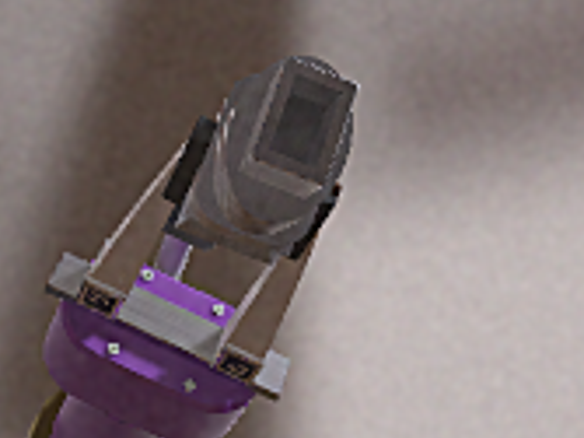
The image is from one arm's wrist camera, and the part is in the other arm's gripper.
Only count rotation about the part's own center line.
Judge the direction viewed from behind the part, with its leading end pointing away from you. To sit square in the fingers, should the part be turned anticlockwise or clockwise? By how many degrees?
4° anticlockwise
